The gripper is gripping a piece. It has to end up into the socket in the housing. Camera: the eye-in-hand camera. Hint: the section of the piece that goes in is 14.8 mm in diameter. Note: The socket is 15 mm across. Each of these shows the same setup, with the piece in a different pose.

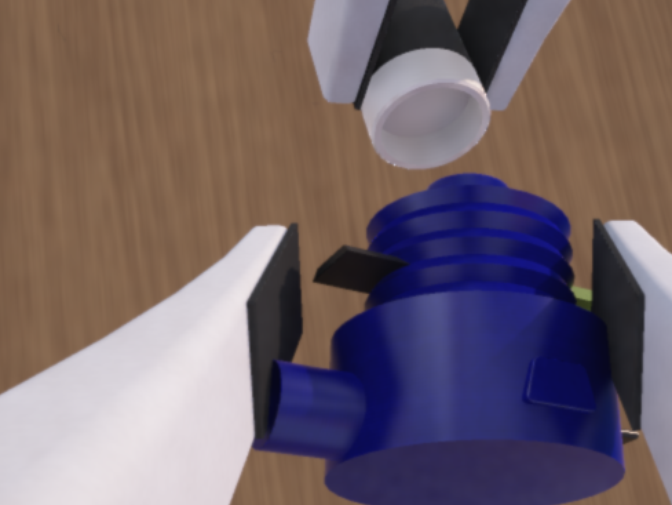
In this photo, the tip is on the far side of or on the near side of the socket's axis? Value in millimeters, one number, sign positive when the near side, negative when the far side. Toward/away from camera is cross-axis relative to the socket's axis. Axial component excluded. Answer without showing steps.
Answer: 5

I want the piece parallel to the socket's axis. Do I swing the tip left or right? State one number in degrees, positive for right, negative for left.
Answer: -17
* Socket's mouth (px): (432, 127)

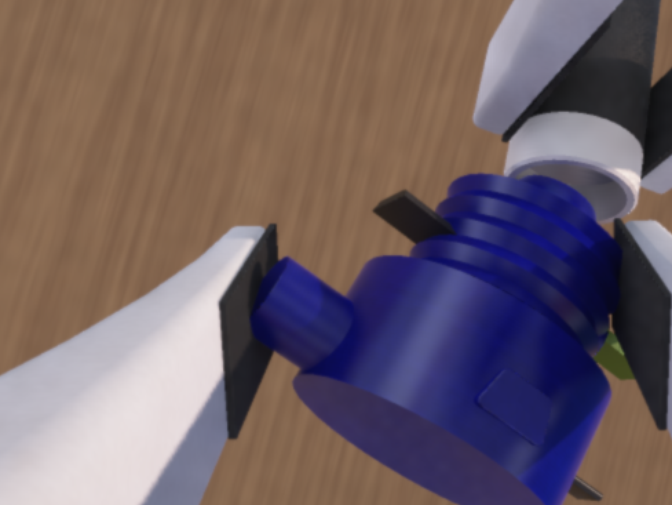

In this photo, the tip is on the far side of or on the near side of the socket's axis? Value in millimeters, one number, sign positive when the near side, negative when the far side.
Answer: 1

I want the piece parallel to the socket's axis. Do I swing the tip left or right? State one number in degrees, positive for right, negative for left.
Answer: -17
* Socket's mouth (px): (569, 194)

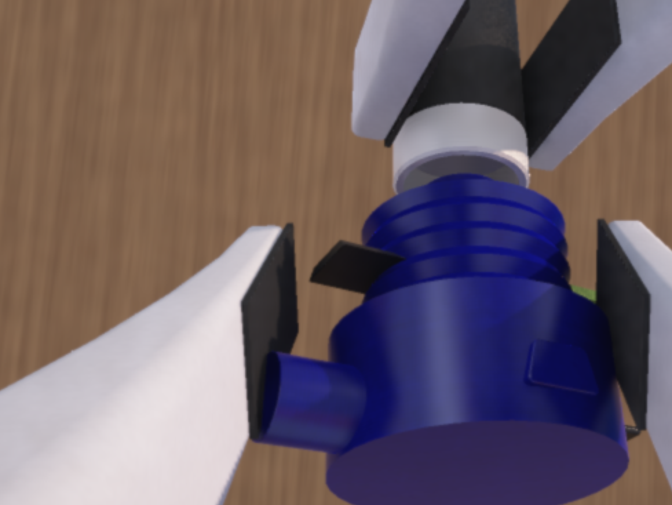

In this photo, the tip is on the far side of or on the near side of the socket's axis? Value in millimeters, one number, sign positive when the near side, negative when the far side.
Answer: 0

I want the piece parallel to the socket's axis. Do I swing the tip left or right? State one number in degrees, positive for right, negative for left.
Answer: 1
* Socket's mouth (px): (461, 186)

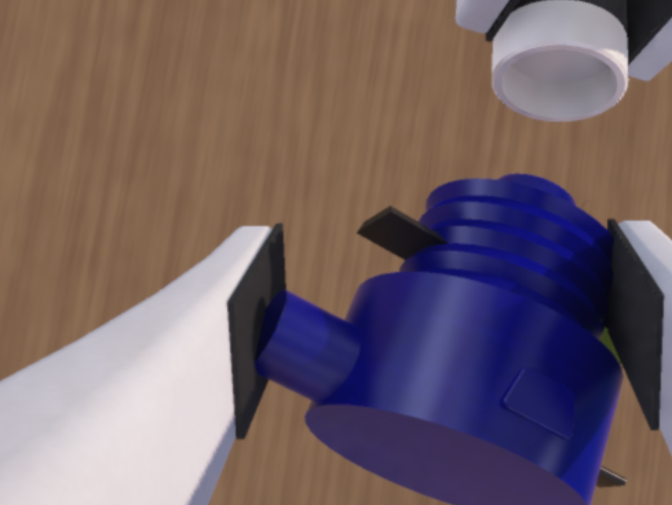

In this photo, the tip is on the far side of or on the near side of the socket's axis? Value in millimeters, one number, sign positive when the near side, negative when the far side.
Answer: -5

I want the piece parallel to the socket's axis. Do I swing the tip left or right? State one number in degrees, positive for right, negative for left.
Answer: -15
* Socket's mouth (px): (559, 85)

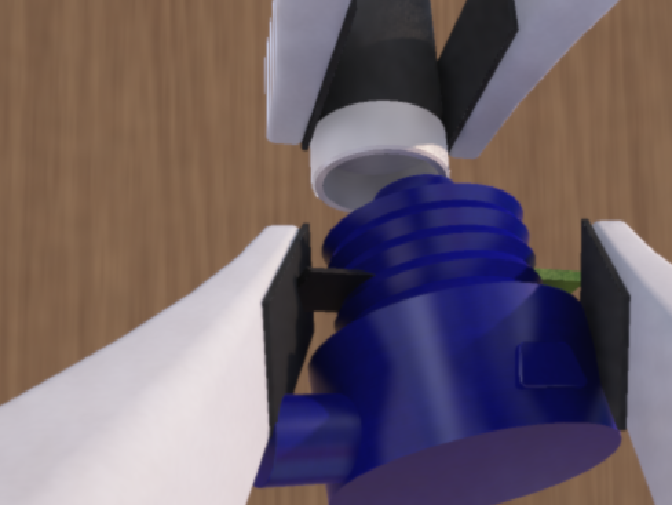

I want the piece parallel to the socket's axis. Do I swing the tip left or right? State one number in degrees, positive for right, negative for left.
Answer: 6
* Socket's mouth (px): (381, 184)

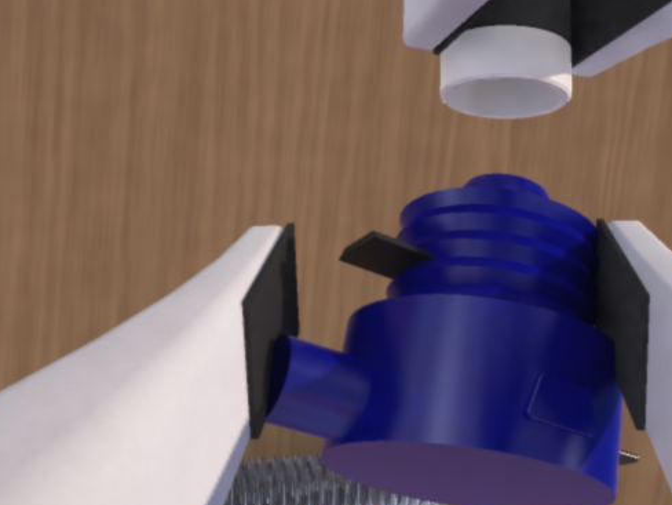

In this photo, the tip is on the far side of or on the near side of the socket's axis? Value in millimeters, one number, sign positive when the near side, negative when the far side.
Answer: 4

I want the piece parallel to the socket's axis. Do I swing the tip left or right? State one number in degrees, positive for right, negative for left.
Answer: -7
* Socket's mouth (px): (505, 98)

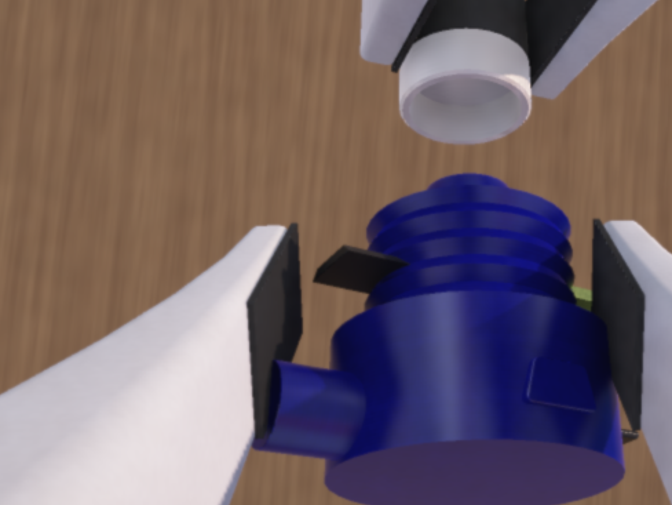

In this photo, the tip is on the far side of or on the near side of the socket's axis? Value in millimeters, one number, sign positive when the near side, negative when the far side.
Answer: 0

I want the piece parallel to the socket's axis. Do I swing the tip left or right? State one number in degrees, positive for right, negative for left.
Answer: 0
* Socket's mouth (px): (465, 110)

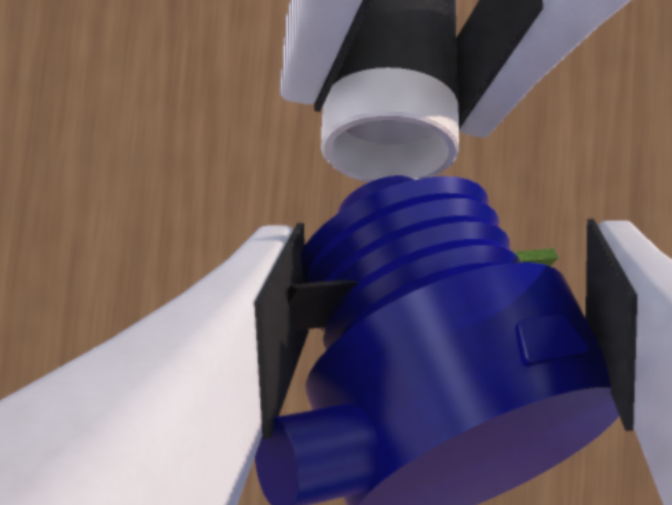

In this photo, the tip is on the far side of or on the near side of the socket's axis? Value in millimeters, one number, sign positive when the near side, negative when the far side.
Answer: -2

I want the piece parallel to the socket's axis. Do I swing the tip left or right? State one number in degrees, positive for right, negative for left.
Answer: 22
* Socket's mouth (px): (390, 152)
